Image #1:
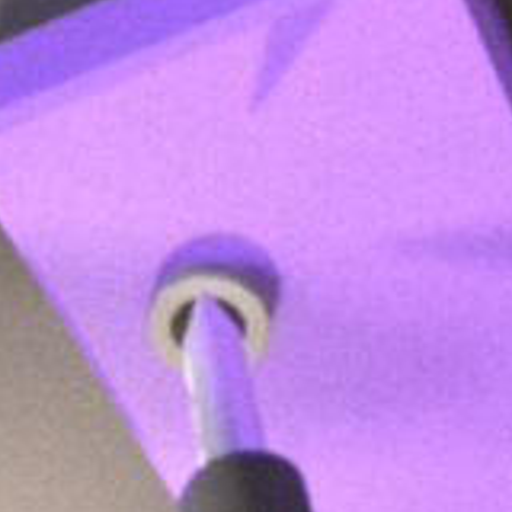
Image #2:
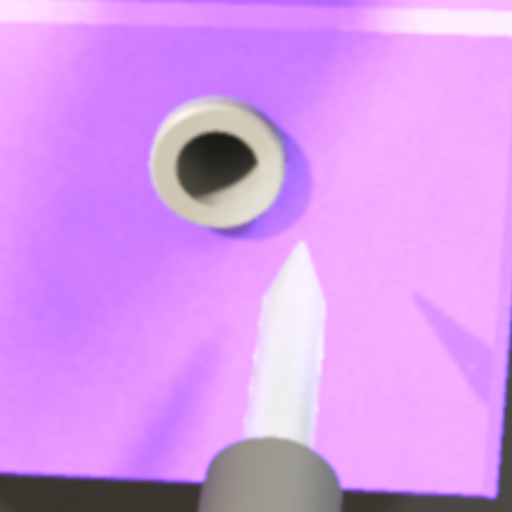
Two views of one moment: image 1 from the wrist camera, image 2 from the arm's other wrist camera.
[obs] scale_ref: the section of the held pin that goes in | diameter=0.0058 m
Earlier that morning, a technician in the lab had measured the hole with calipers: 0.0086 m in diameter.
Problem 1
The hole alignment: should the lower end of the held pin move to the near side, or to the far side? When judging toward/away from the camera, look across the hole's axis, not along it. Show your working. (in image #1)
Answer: Image #1: leading end at [203, 293], hole at [208, 328]
Image #2: leading end at [301, 245], hole at [217, 169]
Let g be the gap along the axis, d the offset away from image #1's camera, and s the offset to the right in image #1
s ≈ -1.0 mm
In image #1 it looks -3.3 mm out along the axis: 0.6 g + 0.8 d = -3.3
In image #2 it looks 6.0 mm out along the axis: 0.44 g - 0.37 d + 0.82 s = 6.0
Solving: g = 7.4 mm, d = -9.7 mm
Answer: Far side

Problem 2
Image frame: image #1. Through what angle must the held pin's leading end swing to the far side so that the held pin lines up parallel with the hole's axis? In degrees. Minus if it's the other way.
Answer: -2

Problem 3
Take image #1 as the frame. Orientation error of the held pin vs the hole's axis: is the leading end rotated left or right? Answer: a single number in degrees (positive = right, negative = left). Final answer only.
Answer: -10
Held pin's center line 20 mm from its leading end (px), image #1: [227, 422]
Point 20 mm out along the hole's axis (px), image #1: [193, 457]
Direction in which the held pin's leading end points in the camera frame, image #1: [-0.19, -0.35, 0.92]
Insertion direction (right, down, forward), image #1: [0.00, -0.37, 0.93]
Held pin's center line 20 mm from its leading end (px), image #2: [283, 394]
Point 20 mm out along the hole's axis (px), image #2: [201, 267]
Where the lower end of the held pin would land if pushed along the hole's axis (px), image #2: [302, 210]
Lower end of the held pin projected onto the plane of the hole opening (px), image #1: [208, 253]

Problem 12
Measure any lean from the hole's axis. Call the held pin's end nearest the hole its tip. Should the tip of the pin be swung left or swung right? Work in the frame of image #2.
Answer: It should be swung left.

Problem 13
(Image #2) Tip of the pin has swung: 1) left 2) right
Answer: 2
